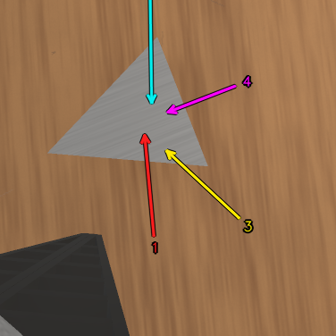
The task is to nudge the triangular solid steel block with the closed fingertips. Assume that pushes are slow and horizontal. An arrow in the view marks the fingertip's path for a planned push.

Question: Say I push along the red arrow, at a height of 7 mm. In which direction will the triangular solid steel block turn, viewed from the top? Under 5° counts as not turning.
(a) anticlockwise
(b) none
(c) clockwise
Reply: b
